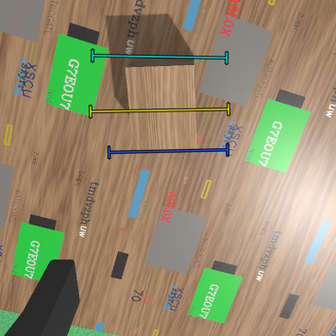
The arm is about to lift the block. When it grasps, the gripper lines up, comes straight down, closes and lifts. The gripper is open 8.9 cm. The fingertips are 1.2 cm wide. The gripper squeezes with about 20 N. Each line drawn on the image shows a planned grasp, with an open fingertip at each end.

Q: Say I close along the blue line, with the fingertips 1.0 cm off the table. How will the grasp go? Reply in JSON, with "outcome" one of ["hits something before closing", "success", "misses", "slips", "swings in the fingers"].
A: {"outcome": "misses"}
